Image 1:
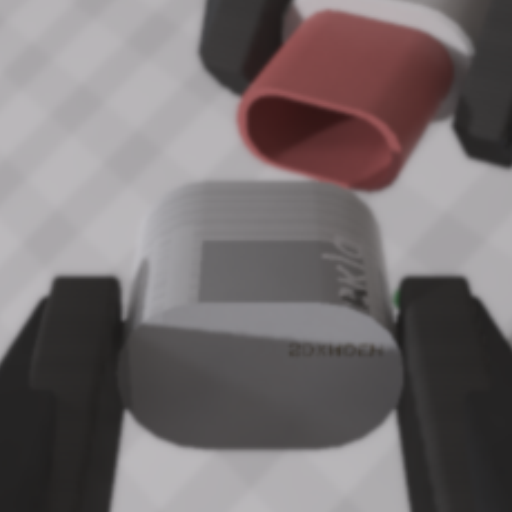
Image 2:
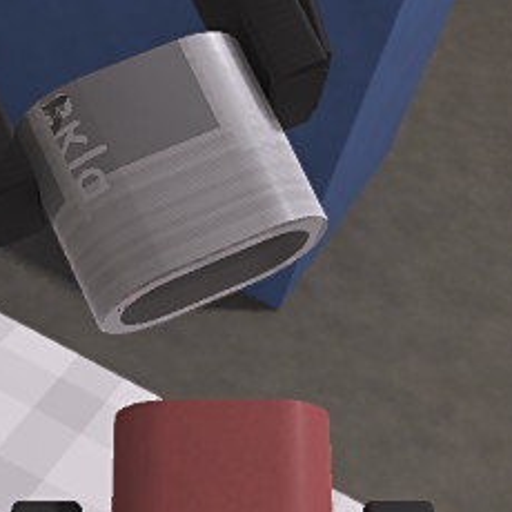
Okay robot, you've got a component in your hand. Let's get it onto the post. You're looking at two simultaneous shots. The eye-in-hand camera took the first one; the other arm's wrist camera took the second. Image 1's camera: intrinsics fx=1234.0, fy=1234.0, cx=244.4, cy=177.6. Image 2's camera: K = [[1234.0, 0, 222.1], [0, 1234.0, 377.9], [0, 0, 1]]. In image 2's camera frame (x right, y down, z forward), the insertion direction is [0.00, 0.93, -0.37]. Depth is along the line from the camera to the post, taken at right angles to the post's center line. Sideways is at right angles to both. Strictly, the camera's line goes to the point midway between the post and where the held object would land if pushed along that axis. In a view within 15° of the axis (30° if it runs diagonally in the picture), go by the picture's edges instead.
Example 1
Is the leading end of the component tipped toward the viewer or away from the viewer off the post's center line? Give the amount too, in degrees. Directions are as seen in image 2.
11° away
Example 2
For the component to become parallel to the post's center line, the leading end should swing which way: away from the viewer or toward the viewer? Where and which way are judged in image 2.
toward
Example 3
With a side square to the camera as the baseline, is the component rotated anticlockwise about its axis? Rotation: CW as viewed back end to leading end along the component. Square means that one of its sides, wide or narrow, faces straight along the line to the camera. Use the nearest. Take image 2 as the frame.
yes
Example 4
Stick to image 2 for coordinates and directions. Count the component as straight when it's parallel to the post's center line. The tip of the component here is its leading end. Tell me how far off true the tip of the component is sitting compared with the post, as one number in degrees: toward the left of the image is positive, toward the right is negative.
-25°
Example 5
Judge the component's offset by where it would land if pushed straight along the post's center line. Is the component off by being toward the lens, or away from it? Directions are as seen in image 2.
Away from the lens, 2.7 mm.
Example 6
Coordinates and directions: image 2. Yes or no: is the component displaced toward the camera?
No
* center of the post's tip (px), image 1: (316, 140)
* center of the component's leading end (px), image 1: (259, 247)
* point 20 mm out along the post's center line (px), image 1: (244, 243)
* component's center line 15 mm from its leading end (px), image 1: (260, 329)
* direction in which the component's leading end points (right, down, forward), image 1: [0.01, -0.49, 0.87]
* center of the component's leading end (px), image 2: (215, 278)
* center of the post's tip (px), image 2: (221, 420)
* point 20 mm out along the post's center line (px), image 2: (220, 243)
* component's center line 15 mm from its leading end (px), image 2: (157, 158)
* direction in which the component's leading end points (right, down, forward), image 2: [0.42, 0.89, -0.18]
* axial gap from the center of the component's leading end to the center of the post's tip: 17.2 mm
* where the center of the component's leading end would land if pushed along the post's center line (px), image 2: (216, 430)
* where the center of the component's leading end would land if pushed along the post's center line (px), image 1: (320, 159)
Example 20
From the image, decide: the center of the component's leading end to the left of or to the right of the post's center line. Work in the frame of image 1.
right
